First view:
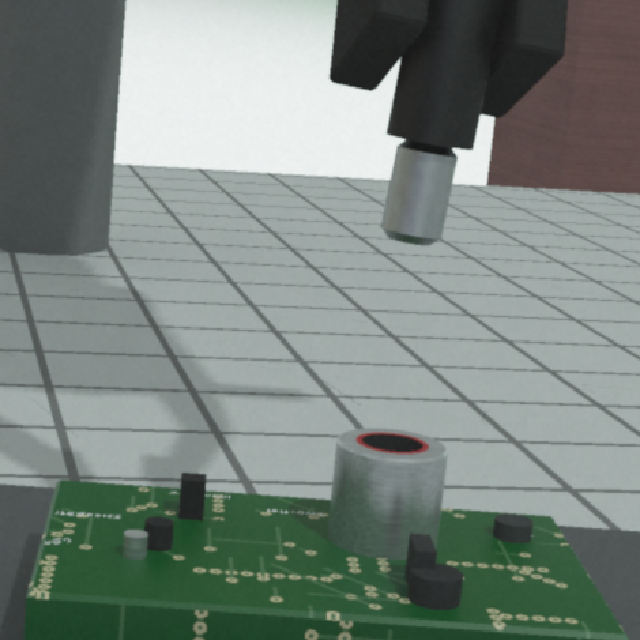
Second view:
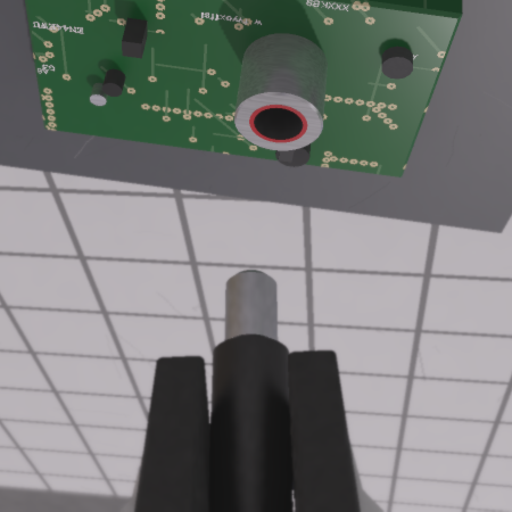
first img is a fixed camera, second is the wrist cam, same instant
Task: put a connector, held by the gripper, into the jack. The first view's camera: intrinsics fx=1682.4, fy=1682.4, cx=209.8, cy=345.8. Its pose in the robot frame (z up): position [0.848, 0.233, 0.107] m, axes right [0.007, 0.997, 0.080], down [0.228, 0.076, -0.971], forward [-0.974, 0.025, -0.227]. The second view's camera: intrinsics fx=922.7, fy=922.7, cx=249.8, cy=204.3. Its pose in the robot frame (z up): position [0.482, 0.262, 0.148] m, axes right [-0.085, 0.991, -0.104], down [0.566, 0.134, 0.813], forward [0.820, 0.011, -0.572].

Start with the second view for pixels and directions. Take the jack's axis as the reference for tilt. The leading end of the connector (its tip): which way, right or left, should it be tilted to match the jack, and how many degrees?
Right, 5.7°

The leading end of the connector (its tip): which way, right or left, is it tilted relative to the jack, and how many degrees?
Left, 5.7°

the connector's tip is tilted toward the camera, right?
no

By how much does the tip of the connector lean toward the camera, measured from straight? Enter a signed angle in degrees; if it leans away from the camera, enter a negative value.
-2.0°

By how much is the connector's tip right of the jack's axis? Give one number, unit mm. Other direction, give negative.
-1.5

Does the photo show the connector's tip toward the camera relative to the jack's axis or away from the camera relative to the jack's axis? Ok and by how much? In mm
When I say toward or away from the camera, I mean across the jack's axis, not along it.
away, 4.4 mm

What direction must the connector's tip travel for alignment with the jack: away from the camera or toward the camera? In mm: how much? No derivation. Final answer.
toward, 4.4 mm
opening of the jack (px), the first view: (392, 443)
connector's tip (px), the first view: (409, 241)
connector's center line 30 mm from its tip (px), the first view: (452, 25)
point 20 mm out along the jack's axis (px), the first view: (407, 309)
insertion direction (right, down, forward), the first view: [-0.08, 0.97, 0.23]
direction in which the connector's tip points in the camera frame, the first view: [-0.18, 0.97, 0.19]
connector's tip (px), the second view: (251, 279)
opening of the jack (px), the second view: (278, 124)
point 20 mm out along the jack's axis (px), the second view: (268, 213)
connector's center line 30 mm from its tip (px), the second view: (250, 451)
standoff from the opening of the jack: 30.6 mm
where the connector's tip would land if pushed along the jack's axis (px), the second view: (268, 138)
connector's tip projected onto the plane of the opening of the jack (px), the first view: (386, 451)
